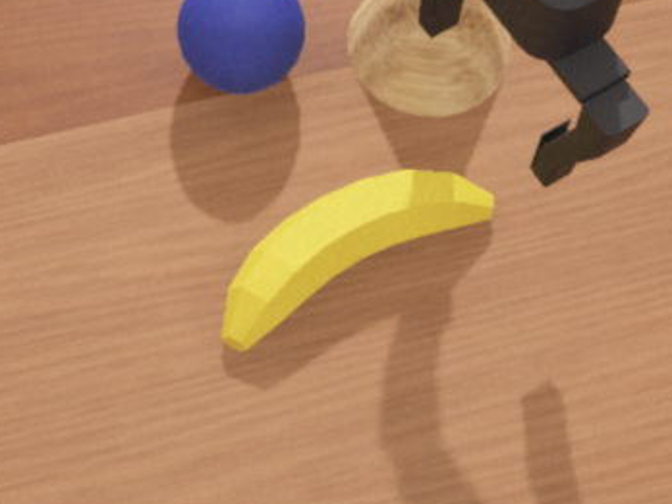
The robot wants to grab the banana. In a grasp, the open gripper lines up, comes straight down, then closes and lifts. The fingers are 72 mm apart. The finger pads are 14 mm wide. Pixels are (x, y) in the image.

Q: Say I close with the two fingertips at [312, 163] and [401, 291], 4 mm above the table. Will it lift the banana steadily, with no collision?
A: Yes
